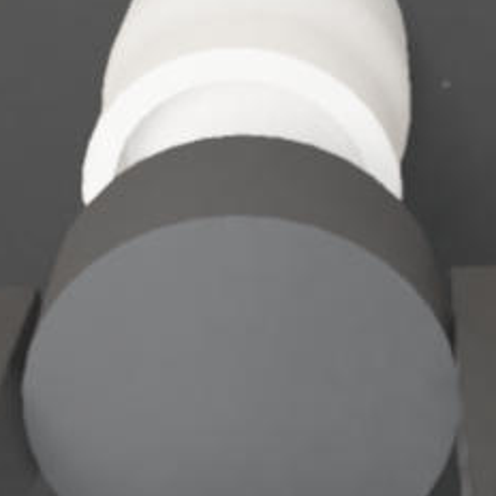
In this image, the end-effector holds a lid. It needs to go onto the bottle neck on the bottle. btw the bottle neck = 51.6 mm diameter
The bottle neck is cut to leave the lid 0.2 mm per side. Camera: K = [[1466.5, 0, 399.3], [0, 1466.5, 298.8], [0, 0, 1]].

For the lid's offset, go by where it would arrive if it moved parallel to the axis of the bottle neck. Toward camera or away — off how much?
1 mm away from the camera.
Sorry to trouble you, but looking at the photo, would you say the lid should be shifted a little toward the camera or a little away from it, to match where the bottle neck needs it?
toward
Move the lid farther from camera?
No
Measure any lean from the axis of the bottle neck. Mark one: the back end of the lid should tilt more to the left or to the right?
left
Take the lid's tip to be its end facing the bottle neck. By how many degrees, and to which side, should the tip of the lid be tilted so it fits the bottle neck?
2.3° to the right
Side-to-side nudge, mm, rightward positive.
-3 mm
